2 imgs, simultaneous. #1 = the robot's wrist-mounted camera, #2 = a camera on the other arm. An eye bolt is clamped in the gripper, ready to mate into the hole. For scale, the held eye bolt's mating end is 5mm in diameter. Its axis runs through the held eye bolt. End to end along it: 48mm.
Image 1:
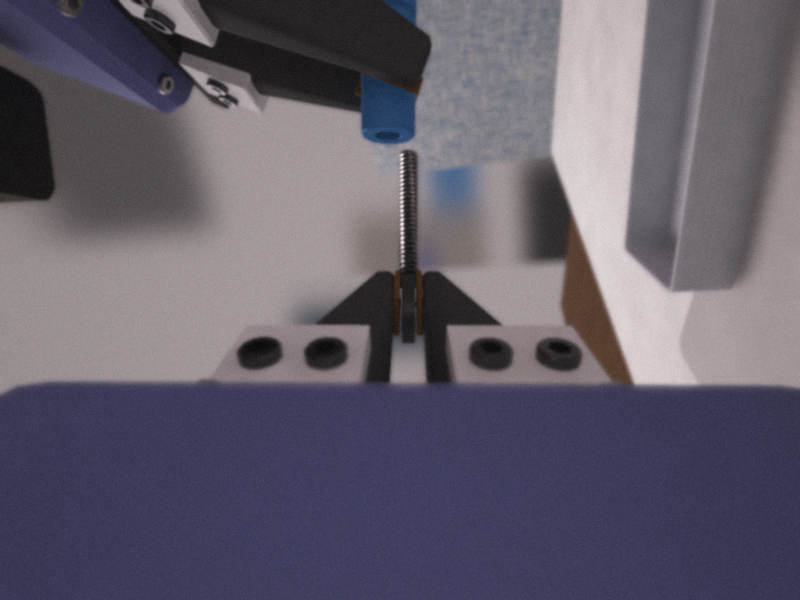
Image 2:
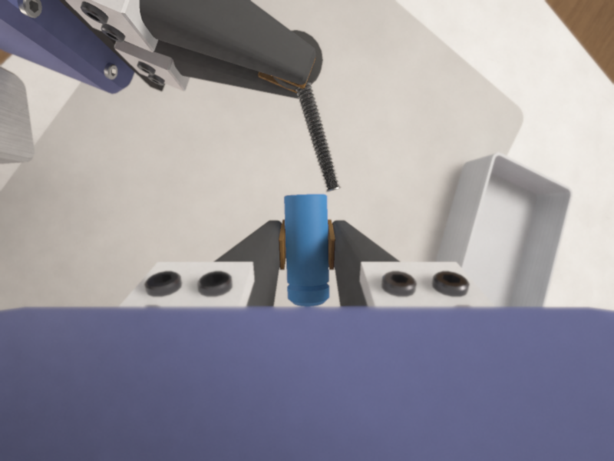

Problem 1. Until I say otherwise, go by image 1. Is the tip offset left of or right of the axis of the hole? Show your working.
Tip at (408, 154), hole at (388, 136)
Gap along the axis ≈ 1.4 mm
Pushed straight in, it lands at (408, 148)
Its miss has a component of 20.4 px right
Scale that way ≈ 4.16 px/mm
Offset = 20.4 / 4.16 = 4.9 mm
Final answer: right
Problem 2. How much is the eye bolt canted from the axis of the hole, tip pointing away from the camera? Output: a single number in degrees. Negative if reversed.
15
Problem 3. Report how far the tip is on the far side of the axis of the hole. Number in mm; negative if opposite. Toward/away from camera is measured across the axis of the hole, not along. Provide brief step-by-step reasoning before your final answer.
Image 1: tip at (408, 154), hole at (388, 136)
Image 2: tip at (333, 190), hole at (305, 195)
Let g be the gap along the axis, d the offset away from image 1's camera, and s the offset to the right in image 1
s ≈ 4.9 mm
In image 1 it looks 4.1 mm out along the axis: 0.95 g + 0.32 d - 0.01 s = 4.1
In image 2 it looks 8.6 mm across the axis (right is positive): 1.0 d - 0.05 s = 8.6
Solving: g = 1.4 mm, d = 8.8 mm
Final answer: 8.8
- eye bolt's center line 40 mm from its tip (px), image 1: (408, 310)
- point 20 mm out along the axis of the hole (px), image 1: (387, 223)
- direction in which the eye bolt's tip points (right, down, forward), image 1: [0.01, -0.98, 0.21]
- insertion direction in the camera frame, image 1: [0.01, -1.00, -0.05]
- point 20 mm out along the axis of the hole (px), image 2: (303, 124)
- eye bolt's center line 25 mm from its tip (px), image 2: (309, 109)
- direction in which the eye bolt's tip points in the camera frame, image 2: [0.29, 0.95, 0.08]
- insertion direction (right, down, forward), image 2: [0.03, 1.00, 0.07]
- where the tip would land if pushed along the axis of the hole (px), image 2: (333, 194)
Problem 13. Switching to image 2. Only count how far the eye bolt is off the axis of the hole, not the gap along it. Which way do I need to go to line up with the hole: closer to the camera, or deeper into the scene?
Closer to the camera.
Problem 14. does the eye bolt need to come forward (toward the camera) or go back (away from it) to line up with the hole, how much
forward, 5.8 mm
